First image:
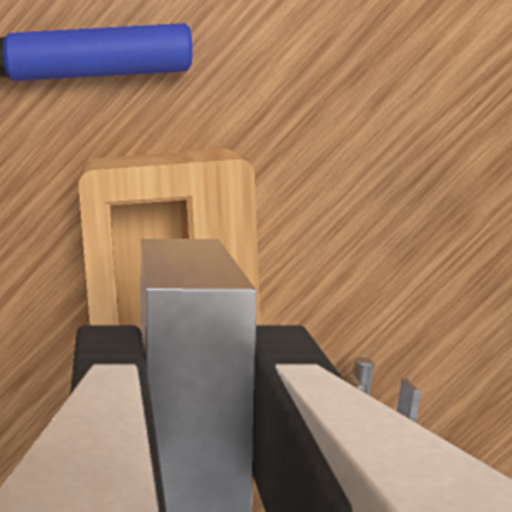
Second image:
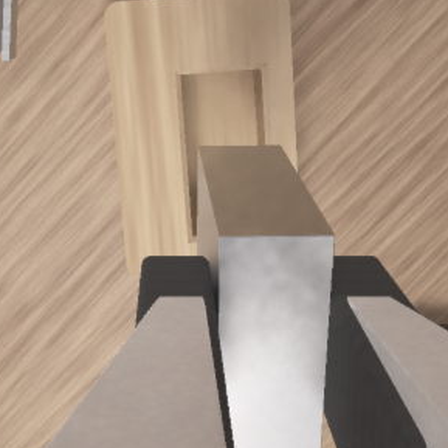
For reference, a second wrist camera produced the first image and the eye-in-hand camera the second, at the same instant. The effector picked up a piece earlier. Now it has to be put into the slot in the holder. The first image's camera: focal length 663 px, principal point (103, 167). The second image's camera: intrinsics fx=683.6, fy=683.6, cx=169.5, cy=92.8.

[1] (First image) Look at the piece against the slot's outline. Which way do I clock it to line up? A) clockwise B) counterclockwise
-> B
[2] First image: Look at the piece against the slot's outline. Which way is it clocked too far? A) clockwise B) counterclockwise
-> A
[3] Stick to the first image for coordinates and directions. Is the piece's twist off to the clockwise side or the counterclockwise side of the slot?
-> clockwise
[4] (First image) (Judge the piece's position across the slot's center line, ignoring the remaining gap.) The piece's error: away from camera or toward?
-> Toward the camera.
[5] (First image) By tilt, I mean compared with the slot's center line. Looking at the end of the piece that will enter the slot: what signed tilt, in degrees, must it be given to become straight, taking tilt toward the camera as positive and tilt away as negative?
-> 5°
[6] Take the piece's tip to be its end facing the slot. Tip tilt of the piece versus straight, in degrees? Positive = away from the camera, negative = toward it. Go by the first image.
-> +5°
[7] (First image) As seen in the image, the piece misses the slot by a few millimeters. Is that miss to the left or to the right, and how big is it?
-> To the right, 2 mm
